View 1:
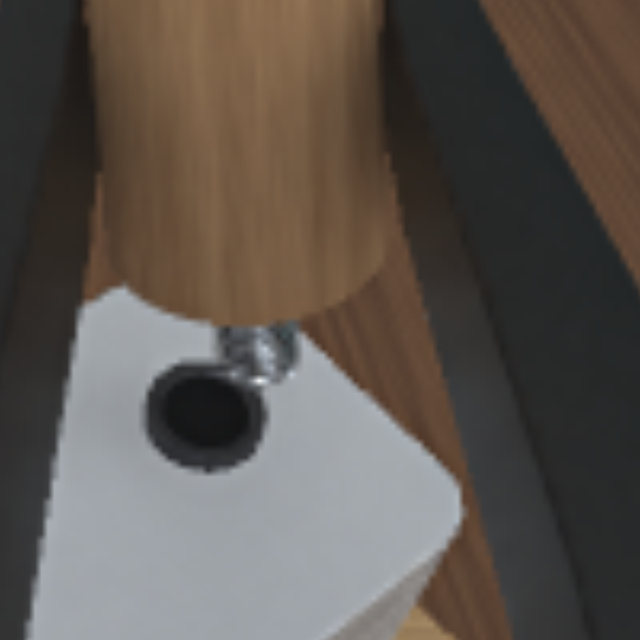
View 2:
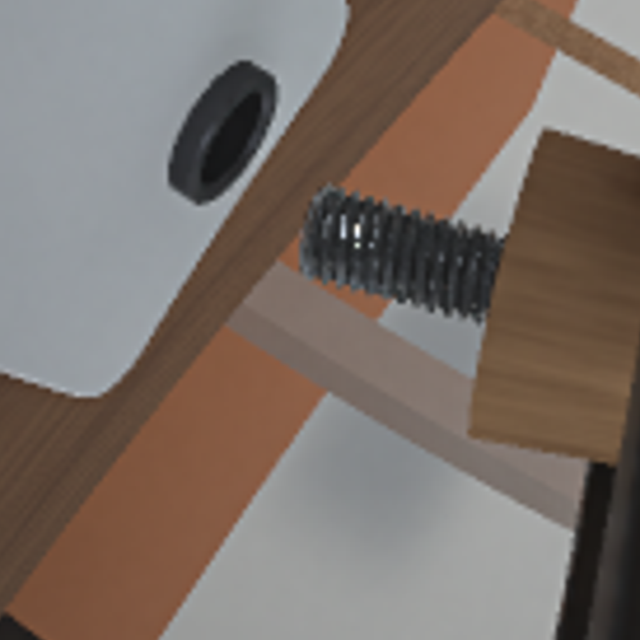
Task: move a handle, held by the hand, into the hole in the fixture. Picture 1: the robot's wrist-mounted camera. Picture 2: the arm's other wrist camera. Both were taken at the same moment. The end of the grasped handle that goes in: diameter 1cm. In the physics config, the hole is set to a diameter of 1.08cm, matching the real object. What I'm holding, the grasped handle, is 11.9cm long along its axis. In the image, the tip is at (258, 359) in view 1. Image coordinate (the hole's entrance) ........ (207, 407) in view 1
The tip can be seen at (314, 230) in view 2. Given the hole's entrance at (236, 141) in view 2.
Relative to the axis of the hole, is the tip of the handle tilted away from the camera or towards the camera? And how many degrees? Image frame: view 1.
Towards, 6 degrees
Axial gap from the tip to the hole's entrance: 10.9 mm
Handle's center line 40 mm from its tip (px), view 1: (237, 77)
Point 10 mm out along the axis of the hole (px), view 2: (317, 193)
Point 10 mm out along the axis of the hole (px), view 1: (219, 361)
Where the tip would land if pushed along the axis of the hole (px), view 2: (228, 174)
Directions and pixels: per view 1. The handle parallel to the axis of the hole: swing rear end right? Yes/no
Yes
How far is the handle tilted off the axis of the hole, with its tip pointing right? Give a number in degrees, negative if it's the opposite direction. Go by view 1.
14
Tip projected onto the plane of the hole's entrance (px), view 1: (242, 409)
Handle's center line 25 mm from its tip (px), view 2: (554, 294)
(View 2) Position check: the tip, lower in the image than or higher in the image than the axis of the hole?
Lower
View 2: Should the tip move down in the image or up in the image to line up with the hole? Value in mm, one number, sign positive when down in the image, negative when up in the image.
-3.3
